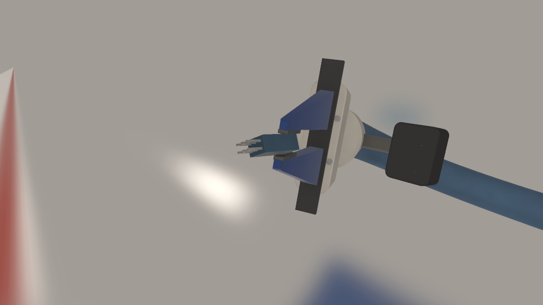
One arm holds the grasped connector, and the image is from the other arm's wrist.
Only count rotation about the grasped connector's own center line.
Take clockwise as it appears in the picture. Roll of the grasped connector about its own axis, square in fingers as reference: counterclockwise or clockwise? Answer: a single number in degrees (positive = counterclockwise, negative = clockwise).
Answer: 24
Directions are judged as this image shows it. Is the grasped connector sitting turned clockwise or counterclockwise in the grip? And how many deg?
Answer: Counterclockwise, 24°
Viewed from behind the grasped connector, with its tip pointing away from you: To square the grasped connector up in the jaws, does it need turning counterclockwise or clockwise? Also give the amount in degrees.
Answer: Counterclockwise, 24°
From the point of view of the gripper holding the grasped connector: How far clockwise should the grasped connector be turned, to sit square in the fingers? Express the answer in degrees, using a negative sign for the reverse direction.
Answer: -24
